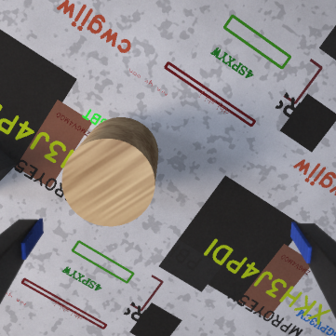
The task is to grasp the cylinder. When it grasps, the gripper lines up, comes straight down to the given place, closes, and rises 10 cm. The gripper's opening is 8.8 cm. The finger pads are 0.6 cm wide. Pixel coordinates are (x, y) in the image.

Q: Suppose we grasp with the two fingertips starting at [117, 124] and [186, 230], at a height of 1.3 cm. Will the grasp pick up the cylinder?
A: No
